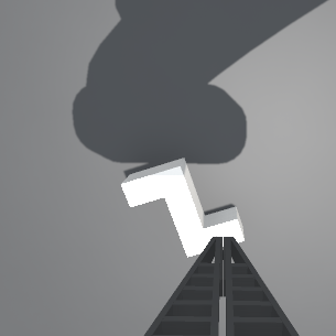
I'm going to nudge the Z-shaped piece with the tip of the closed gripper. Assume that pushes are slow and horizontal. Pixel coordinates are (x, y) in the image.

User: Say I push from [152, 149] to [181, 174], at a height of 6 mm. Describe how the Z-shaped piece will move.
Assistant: It slides, and turns clockwise by about 15° (seen from above).
